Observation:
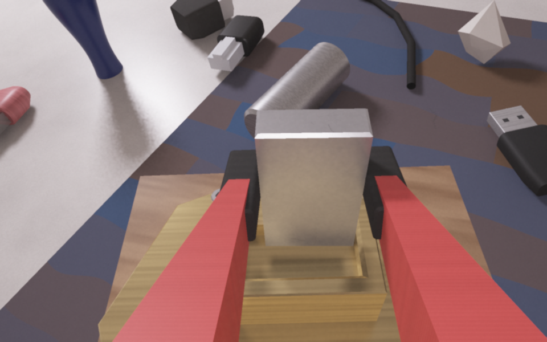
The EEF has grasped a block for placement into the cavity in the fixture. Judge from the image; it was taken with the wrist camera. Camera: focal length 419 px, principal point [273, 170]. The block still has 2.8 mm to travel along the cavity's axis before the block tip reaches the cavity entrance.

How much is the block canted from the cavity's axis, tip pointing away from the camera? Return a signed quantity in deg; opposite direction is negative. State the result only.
-2.1
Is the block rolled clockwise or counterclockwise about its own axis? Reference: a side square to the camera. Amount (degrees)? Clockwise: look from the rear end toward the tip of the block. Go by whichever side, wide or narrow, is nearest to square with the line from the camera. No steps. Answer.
Counterclockwise, 3.6°
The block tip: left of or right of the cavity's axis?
Right
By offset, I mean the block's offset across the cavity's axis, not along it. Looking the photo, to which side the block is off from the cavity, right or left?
Right
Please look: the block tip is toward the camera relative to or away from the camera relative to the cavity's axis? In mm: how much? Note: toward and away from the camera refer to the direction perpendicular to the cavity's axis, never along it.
Away, 2.2 mm
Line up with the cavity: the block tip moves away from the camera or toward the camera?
Toward
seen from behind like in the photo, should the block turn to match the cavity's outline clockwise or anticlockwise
anticlockwise
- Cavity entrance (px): [300, 246]
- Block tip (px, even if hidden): [308, 233]
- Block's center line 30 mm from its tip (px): [311, 146]
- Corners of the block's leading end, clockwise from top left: [269, 223], [347, 222], [350, 245], [268, 245]
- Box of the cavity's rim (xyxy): [242, 219, 363, 277]
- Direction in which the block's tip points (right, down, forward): [0.04, 0.68, 0.74]
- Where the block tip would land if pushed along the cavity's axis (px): [308, 239]
